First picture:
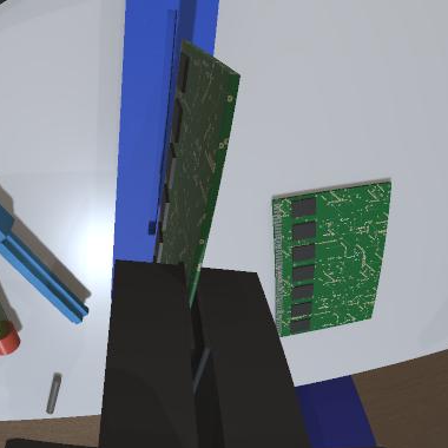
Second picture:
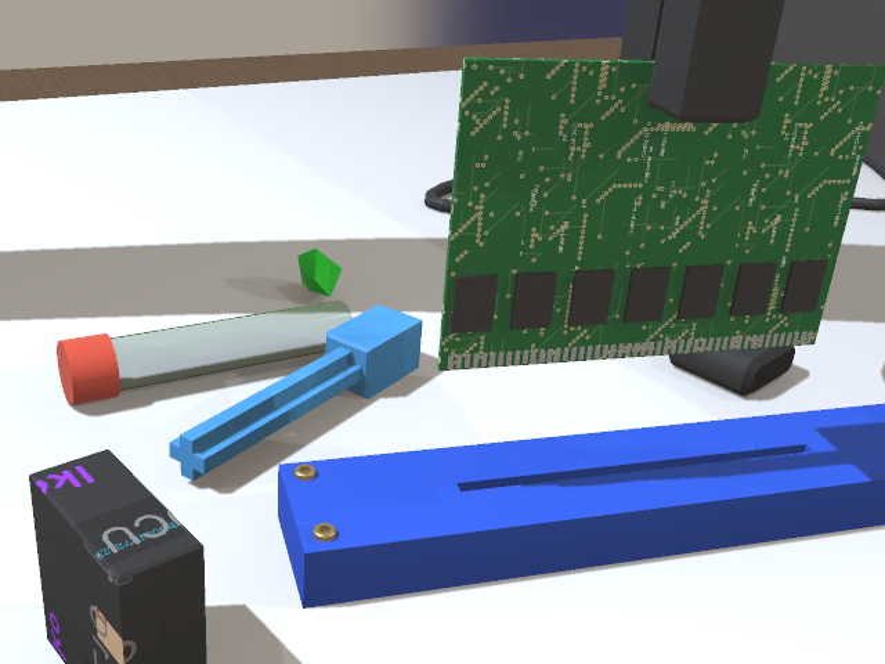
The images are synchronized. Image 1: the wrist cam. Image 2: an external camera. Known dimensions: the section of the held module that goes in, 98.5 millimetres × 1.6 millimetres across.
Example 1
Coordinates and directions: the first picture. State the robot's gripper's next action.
Move the held module 1.9 mm right and 8.5 mm towards the camera. Then guide it straight in.
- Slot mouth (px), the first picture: (162, 131)
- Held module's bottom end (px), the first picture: (166, 182)
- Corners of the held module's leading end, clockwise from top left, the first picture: (180, 47), (186, 47), (152, 287), (148, 287)
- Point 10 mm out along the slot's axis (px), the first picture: (163, 138)
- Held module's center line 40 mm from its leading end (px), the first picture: (174, 246)
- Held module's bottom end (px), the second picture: (635, 355)
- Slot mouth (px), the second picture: (644, 466)
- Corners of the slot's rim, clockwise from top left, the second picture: (459, 482), (803, 444), (811, 451), (464, 491)
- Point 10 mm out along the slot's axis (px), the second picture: (651, 433)
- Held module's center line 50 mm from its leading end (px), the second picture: (672, 152)
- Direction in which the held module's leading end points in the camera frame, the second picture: [-0.08, 0.89, 0.44]
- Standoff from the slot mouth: 32.9 mm
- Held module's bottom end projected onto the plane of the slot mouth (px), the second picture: (614, 470)
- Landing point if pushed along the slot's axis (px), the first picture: (161, 151)
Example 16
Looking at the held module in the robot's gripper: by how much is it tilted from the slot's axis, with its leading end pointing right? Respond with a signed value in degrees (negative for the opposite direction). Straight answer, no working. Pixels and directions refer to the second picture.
0
